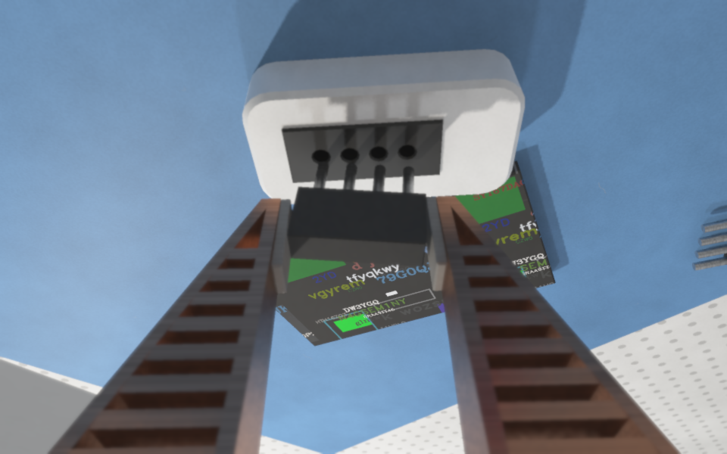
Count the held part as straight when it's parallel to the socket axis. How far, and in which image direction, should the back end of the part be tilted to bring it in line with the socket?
6° to the right
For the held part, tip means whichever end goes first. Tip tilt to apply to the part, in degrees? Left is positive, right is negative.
+6°
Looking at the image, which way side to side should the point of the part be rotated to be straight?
Left
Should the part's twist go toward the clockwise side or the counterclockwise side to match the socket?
counterclockwise
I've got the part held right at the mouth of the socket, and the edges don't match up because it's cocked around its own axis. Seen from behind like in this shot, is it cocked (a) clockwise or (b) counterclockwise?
a
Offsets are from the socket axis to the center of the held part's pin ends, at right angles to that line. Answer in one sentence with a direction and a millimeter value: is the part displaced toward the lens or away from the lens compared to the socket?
It is displaced 4 mm away from the lens.
